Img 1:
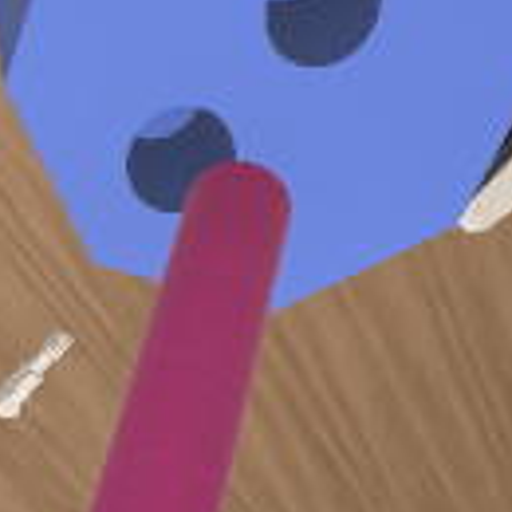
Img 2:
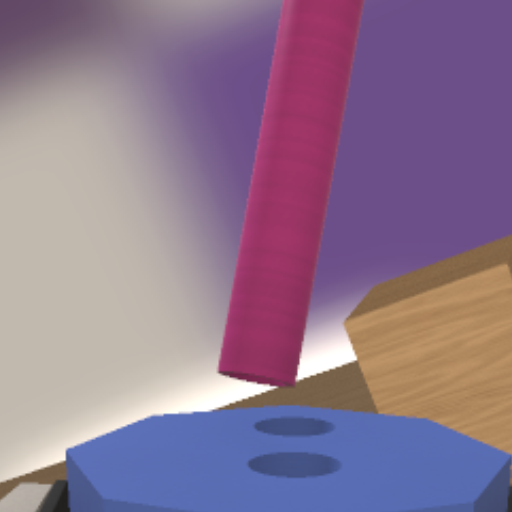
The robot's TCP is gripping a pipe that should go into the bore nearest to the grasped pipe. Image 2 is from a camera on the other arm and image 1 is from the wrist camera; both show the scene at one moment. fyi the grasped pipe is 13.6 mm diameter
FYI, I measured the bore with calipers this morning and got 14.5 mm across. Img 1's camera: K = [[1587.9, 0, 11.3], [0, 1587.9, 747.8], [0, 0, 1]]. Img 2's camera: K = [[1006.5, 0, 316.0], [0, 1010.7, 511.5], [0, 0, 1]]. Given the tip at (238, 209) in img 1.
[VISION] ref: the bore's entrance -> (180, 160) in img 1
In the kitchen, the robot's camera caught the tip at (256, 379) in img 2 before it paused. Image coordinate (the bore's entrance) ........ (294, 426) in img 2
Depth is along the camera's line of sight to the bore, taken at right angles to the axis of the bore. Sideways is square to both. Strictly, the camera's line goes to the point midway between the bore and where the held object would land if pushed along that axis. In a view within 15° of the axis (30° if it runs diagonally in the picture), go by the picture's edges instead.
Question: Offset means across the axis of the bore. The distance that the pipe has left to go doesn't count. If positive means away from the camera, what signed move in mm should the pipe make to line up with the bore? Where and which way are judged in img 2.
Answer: +1.9 mm
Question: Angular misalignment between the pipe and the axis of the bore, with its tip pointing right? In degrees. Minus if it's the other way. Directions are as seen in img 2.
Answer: -10
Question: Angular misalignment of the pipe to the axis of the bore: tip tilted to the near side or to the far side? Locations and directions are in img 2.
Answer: Near side
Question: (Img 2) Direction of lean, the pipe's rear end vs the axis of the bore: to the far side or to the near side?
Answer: Far side
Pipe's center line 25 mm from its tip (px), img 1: (207, 321)
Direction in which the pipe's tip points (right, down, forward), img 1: [0.24, -0.75, 0.62]
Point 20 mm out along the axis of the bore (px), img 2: (295, 311)
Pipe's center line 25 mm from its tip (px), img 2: (282, 235)
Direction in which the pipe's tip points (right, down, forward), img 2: [-0.18, 0.98, 0.02]
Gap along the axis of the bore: 8.6 mm
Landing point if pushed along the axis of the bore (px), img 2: (256, 428)
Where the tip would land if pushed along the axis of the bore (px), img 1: (226, 180)
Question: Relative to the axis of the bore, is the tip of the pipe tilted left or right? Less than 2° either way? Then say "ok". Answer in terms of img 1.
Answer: Right
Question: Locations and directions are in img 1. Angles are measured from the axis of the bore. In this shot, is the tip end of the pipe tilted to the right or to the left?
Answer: It's tilted to the right.
